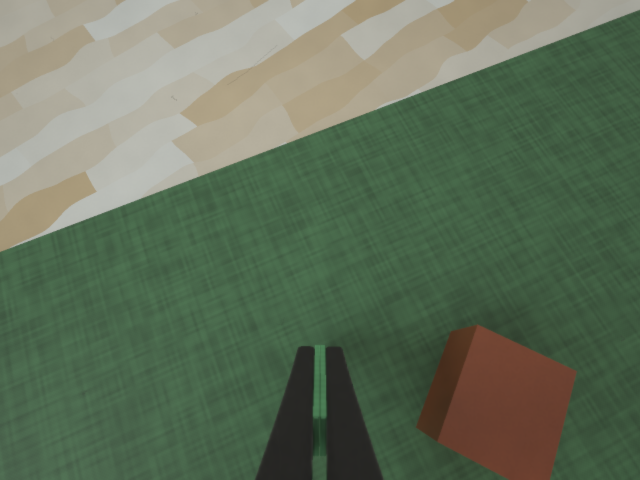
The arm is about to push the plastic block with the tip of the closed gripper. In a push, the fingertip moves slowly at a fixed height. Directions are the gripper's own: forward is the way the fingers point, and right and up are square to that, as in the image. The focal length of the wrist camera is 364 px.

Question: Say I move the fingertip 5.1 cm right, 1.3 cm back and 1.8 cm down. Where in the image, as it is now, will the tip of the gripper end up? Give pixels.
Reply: [470, 431]

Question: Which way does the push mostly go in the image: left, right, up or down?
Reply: right

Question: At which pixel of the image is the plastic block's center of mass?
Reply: [490, 401]

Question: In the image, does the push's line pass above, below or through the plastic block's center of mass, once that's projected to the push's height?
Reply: Below it

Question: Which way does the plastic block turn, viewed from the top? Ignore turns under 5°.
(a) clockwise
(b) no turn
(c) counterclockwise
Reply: c

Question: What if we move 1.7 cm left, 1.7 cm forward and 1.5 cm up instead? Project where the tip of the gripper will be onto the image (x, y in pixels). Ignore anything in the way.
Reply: [277, 301]
